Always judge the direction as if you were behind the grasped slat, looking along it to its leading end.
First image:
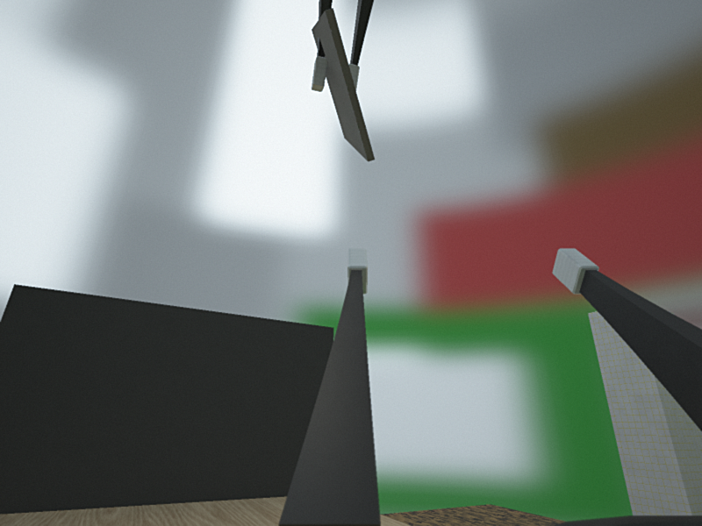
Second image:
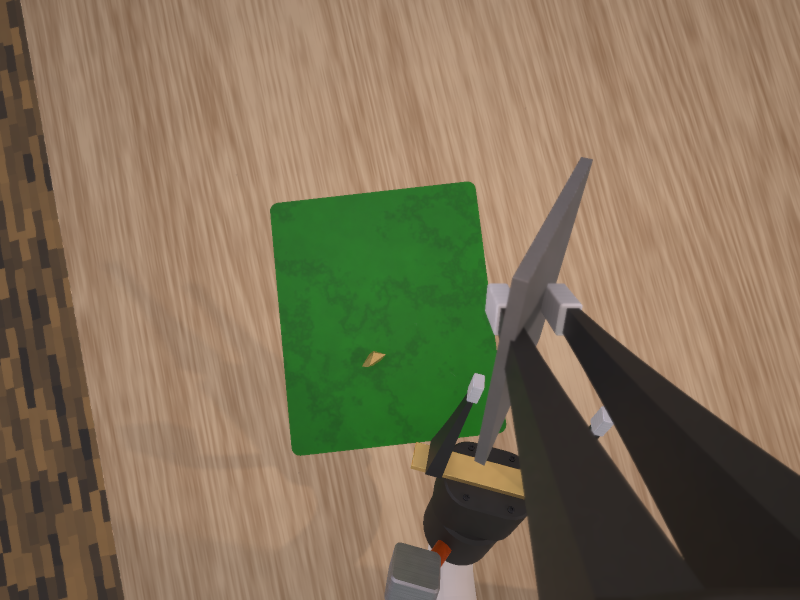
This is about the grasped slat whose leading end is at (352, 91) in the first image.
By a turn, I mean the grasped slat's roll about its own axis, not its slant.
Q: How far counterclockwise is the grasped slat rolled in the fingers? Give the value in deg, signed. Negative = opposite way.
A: -28.9
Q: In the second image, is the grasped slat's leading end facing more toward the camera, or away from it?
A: Away
